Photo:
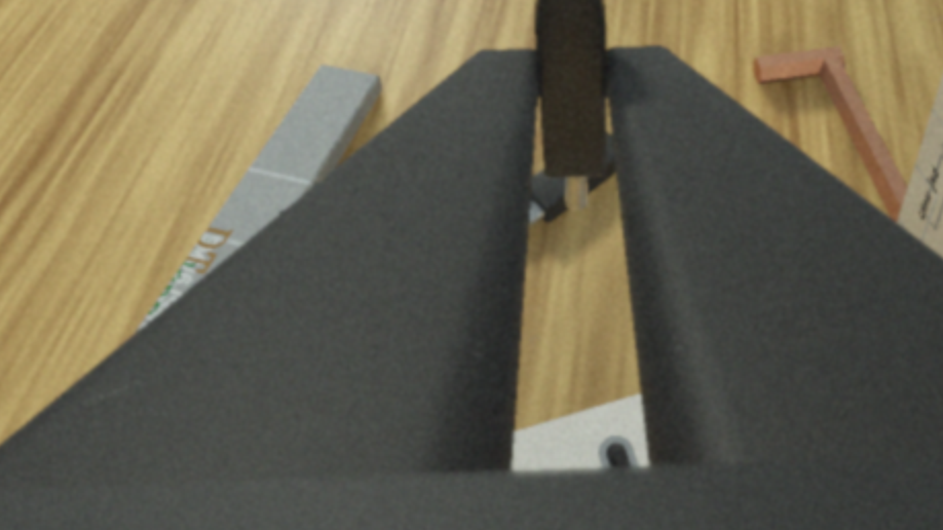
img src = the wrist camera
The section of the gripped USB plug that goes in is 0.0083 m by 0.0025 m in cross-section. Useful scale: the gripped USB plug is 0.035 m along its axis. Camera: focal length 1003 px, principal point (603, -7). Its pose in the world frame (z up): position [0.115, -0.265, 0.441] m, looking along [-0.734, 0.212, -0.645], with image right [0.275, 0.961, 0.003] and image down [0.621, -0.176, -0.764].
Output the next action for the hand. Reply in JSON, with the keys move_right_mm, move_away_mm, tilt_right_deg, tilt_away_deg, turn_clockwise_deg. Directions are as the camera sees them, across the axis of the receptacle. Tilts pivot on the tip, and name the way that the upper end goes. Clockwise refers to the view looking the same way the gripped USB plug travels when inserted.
{"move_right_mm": 6.2, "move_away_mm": -3.5, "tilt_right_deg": 0, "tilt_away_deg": 0, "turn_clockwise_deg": -15}

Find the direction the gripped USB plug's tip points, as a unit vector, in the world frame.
[0.00, 0.01, -1.00]

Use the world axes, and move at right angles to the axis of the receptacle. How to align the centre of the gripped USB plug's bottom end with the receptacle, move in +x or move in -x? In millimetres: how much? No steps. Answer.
+x, 5.1 mm

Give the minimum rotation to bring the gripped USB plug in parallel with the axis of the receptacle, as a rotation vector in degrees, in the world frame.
[0, 0, 0]

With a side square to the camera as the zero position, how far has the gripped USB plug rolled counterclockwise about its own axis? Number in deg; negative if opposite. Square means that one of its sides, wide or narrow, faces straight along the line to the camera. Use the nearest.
-0.5

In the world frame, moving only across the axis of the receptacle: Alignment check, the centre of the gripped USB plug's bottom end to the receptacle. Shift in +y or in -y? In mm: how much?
+y, 5.0 mm

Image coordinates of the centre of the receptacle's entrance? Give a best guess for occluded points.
(621, 470)

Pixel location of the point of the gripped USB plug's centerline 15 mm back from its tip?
(573, 93)

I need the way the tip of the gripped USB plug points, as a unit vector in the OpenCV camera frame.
[0.00, 0.76, 0.65]

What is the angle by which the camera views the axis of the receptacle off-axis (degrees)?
24.4°

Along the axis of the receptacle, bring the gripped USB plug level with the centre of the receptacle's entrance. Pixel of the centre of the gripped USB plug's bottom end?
(582, 448)

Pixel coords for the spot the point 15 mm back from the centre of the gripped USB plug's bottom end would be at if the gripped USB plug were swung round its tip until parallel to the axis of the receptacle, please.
(574, 93)
